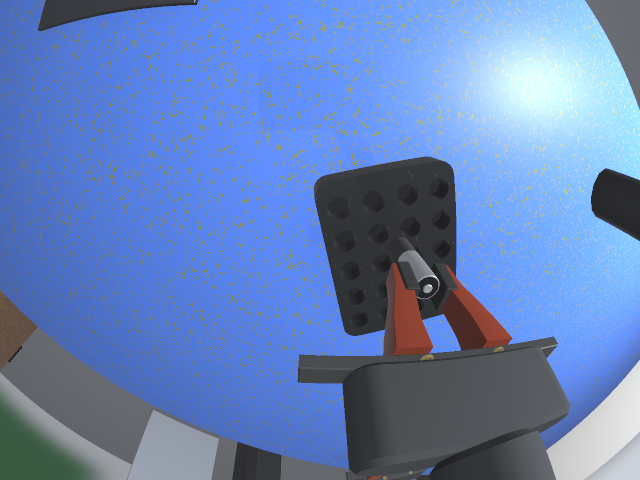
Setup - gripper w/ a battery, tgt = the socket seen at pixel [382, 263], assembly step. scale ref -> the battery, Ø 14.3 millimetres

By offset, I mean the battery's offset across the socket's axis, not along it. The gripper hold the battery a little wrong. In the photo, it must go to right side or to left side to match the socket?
Left side
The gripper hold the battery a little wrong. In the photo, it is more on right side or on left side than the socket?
Right side
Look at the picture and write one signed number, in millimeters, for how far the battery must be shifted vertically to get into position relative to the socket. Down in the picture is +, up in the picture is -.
+21.6 mm
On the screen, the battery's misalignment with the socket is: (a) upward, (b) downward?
(a) upward
